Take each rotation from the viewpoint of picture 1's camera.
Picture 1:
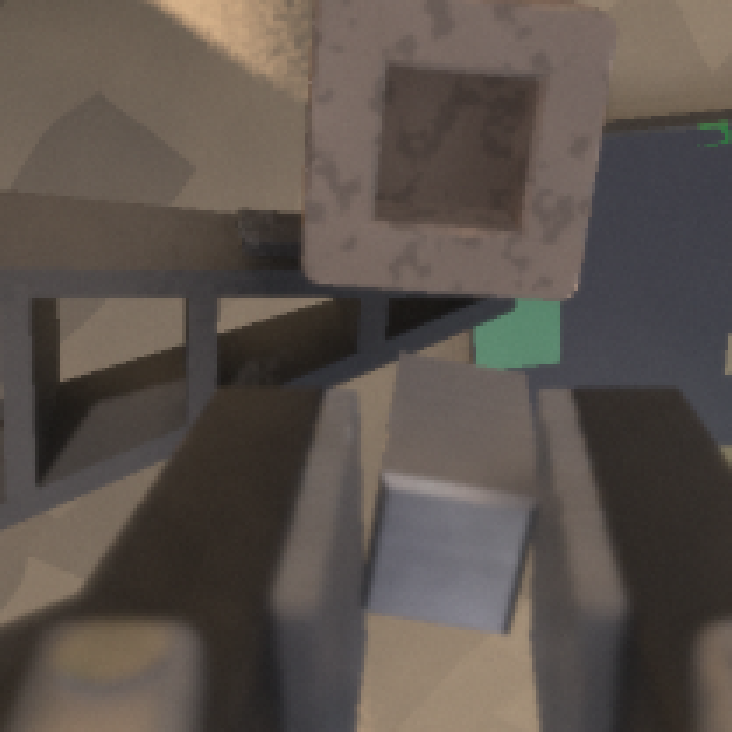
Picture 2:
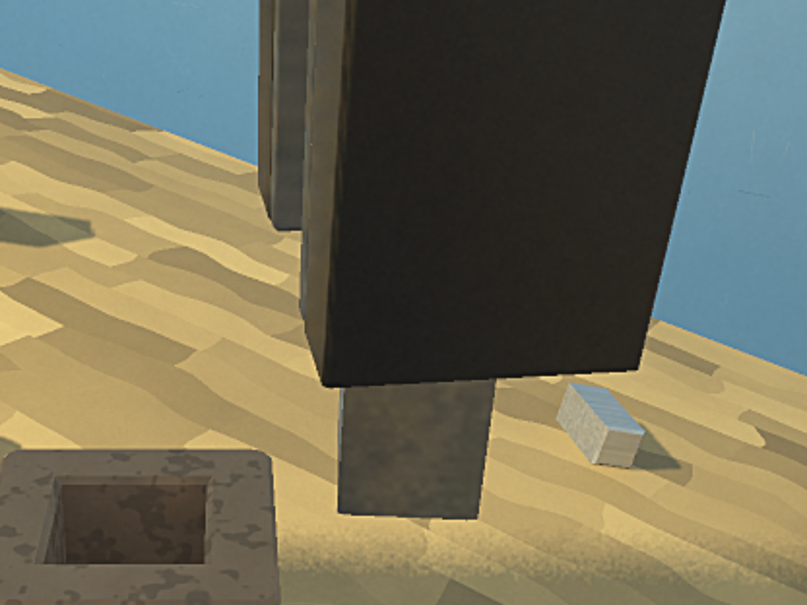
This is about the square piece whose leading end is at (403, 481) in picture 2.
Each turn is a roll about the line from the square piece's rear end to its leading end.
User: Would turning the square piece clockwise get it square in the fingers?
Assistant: No
